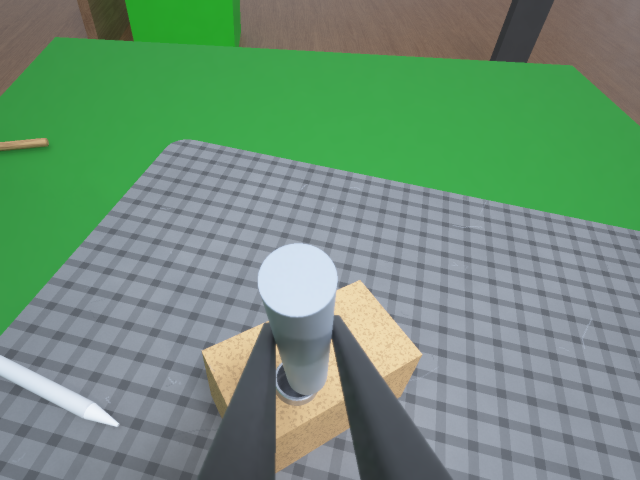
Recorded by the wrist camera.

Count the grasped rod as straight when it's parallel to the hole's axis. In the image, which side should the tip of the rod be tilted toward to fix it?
Left
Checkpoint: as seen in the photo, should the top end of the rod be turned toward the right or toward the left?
right
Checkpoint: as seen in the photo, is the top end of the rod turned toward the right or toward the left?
left
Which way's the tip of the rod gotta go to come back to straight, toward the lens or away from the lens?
Toward
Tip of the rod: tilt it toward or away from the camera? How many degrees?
Toward, 16°
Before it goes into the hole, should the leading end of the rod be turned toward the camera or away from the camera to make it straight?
toward
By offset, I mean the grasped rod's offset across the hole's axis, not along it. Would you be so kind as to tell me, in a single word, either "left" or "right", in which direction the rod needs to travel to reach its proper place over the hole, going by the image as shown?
left
